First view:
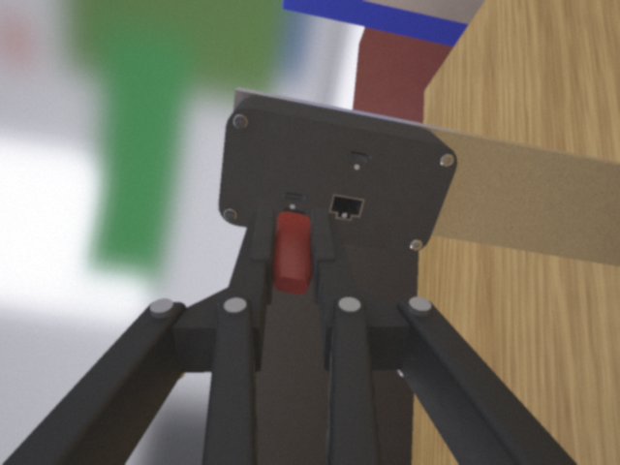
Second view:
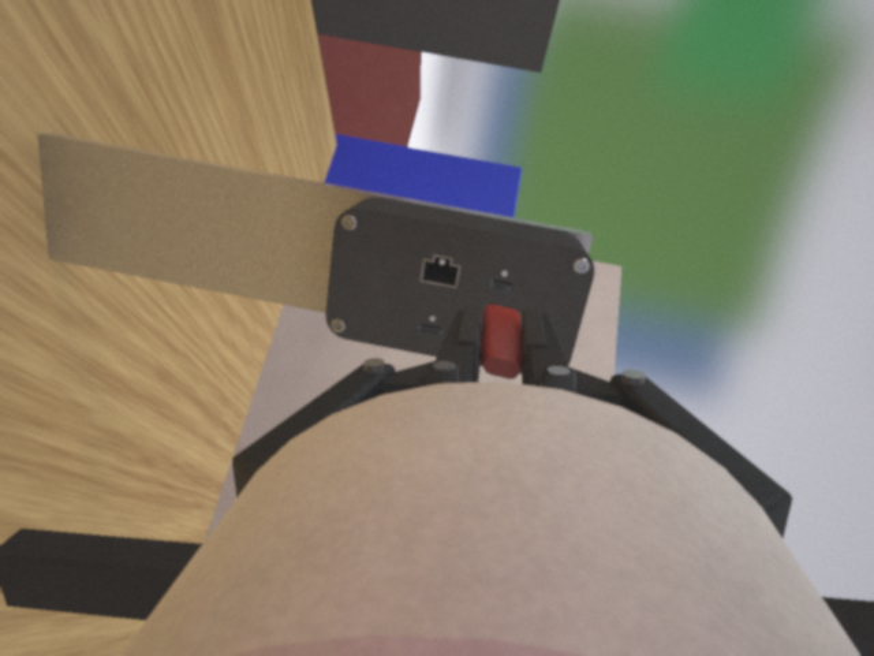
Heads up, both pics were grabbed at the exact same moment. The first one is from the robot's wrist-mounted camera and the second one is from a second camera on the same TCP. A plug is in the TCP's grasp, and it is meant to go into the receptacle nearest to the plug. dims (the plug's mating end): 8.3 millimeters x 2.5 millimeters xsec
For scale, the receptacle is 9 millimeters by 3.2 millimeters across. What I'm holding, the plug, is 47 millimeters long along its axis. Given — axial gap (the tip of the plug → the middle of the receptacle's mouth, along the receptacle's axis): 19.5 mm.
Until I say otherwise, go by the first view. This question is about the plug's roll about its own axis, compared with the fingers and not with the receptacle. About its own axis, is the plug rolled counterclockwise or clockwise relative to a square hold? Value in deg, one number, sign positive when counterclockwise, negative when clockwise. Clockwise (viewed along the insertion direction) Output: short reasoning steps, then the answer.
Across its leading end, its midline runs from (283, 209) to (304, 214)
Square in the fingers, that would run from (283, 212) to (305, 212)
So it's rolled about 13° clockwise
Answer: -13
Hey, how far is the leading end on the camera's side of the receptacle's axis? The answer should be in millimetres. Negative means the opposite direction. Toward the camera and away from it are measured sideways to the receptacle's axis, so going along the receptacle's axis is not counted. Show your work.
The first view: leading end at (294, 212), receptacle at (294, 196)
The second view: leading end at (501, 308), receptacle at (502, 285)
Let g be the gap along the axis, d the offset away from the first view's camera, and s the offset to the right in the first view
s ≈ 0.2 mm
In the first view it looks 5.6 mm out along the axis: 0.39 g + 0.92 d = 5.6
In the second view it looks 7.5 mm out along the axis: 0.28 g - 0.96 d - 0.07 s = 7.5
Solving: g = 19.4 mm, d = -2.2 mm
Answer: 2.2
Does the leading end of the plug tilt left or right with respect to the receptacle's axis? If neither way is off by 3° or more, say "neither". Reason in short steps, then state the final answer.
Leading end at (294, 212)
30 mm back along its center line: (292, 253)
If it were straight, that would be at (292, 253)
The difference has a component of 0.0 px right
At about 3.29 px/mm, that's 0.0 / 3.29 = 0.0 mm
Its back end leans asin(0.0 / 30) = 0° that way
Answer: neither
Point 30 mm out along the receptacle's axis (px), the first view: (293, 230)
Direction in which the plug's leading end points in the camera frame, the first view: [-0.02, -0.47, 0.88]
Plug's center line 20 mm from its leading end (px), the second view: (501, 330)
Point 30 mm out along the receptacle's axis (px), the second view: (502, 312)
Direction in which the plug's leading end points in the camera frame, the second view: [0.10, -0.35, 0.93]
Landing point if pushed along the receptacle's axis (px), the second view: (501, 291)
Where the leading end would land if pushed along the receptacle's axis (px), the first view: (294, 192)
